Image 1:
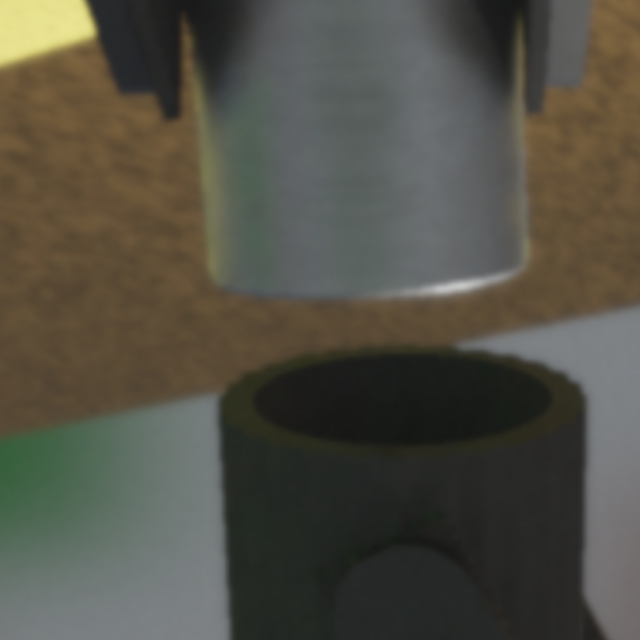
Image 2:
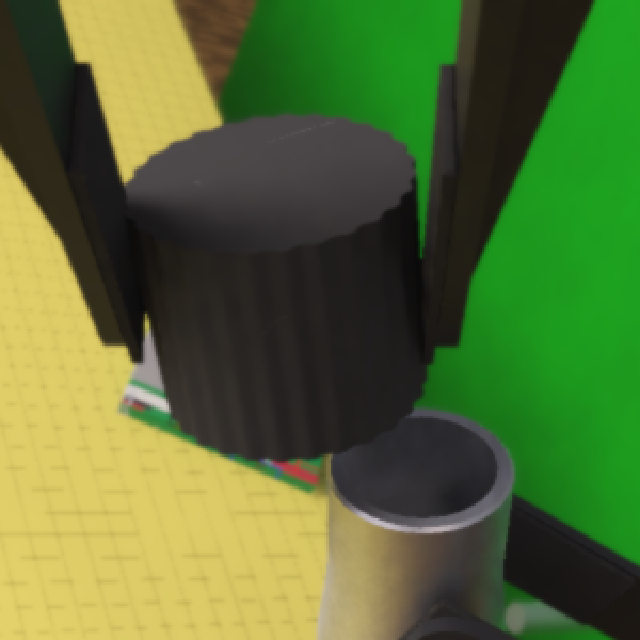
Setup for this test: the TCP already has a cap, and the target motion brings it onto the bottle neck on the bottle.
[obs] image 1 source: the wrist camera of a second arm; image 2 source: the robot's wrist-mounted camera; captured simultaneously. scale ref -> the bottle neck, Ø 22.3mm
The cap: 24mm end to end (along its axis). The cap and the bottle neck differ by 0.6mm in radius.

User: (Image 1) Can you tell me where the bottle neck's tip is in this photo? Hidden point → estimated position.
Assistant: (370, 272)
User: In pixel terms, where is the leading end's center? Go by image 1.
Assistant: (402, 396)
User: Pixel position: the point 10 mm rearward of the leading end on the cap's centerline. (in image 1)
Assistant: (404, 515)
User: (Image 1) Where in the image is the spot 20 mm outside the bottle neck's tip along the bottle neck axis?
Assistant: (386, 544)
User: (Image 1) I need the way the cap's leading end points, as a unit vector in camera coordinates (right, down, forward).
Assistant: [0.00, -0.92, -0.39]
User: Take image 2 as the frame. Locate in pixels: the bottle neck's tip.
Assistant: (420, 465)
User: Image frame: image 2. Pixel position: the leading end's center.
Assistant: (296, 381)
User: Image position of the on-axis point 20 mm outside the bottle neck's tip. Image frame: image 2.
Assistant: (428, 321)
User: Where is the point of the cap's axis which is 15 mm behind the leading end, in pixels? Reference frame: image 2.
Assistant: (279, 259)
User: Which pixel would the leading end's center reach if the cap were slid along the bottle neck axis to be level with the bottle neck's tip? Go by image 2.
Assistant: (300, 465)
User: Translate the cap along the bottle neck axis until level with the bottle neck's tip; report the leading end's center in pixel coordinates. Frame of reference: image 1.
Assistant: (394, 242)
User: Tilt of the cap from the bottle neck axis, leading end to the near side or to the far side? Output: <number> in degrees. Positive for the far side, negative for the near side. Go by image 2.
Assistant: -3
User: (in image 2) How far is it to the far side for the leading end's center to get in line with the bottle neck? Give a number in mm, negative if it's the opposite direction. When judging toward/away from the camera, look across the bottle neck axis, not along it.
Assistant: 0.1
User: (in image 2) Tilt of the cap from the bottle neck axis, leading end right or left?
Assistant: Right
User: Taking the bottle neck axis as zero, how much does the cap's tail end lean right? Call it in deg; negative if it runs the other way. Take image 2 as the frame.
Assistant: -5
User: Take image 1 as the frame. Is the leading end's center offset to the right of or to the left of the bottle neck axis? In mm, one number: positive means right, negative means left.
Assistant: 1.9
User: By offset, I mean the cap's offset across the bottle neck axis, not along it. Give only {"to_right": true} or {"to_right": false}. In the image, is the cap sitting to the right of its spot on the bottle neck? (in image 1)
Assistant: {"to_right": true}
